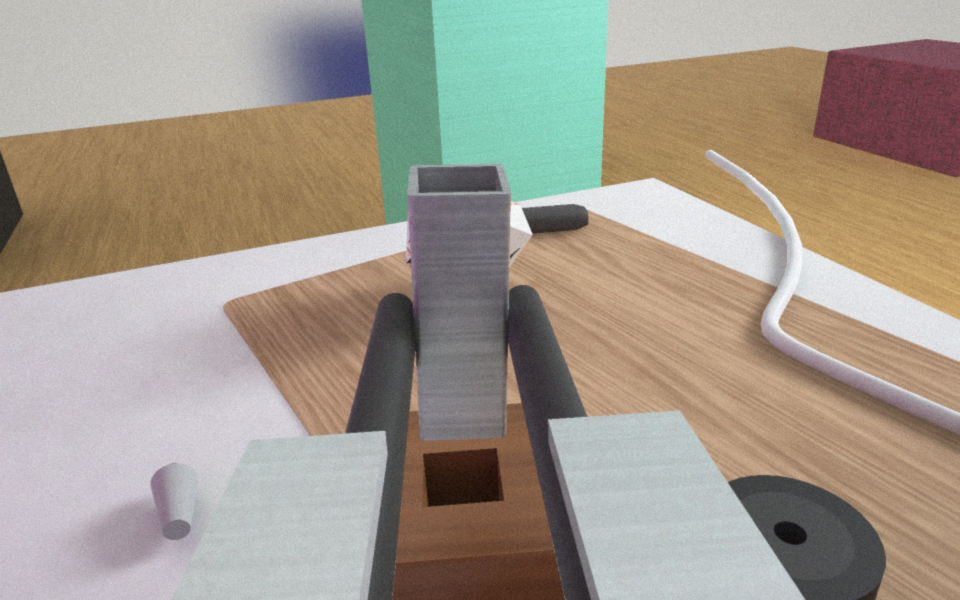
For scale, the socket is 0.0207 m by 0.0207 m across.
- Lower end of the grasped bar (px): (461, 412)
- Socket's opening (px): (461, 476)
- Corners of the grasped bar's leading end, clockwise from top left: (421, 390), (499, 387), (506, 437), (419, 440)
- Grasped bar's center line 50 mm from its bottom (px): (458, 218)
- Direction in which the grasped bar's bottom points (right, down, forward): [0.00, 0.89, 0.46]
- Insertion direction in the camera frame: [0.04, 0.89, 0.46]
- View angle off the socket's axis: 48°
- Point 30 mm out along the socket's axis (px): (455, 382)
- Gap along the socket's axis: 25 mm
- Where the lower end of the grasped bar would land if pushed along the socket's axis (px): (466, 491)
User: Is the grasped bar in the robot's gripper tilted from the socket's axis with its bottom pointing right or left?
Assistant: Left
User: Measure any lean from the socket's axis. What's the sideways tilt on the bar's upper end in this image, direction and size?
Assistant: Right, 2°
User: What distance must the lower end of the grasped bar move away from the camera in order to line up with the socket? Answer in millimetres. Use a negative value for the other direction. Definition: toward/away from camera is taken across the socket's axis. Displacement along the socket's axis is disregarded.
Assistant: 6
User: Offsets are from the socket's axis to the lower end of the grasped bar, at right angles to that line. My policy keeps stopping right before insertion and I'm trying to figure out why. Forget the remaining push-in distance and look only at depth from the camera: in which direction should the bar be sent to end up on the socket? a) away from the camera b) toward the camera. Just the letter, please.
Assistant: a
